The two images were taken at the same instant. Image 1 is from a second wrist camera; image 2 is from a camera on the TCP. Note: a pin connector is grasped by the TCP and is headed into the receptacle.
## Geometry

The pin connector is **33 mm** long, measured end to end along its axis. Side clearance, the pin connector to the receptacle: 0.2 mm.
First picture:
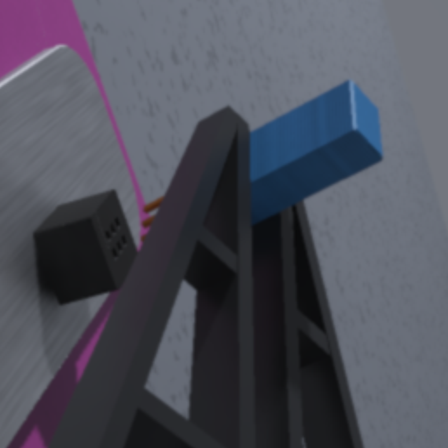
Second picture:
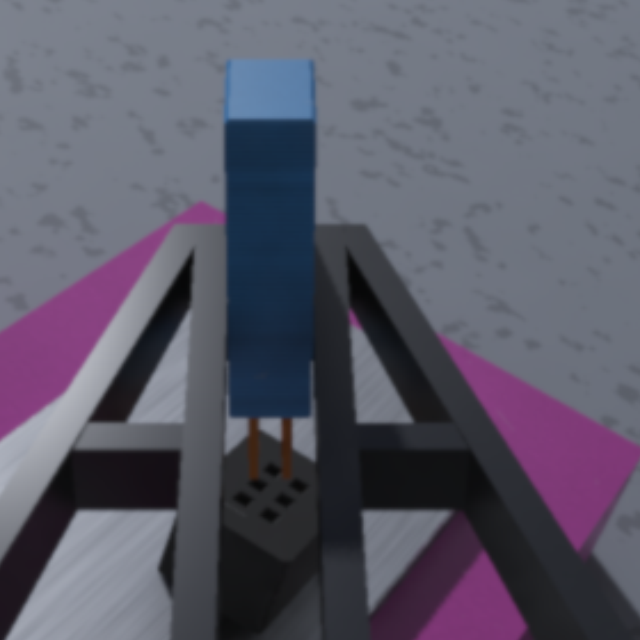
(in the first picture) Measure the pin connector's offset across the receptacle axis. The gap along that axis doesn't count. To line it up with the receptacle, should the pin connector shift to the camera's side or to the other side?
the other side
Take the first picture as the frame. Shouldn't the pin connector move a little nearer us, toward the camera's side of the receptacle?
No
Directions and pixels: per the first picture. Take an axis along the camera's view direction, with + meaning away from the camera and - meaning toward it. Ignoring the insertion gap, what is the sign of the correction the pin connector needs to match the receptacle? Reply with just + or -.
+
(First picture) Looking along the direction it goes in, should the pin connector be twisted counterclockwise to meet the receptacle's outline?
No.
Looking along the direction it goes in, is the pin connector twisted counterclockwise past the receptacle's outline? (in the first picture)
Yes.
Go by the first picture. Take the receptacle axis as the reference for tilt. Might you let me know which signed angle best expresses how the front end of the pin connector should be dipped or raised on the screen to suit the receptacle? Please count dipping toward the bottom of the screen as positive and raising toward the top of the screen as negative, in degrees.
-10°
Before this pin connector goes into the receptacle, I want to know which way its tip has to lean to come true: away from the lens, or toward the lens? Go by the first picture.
Toward the lens
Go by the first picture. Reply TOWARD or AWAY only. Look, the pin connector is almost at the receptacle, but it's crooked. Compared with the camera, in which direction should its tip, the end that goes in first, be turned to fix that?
TOWARD
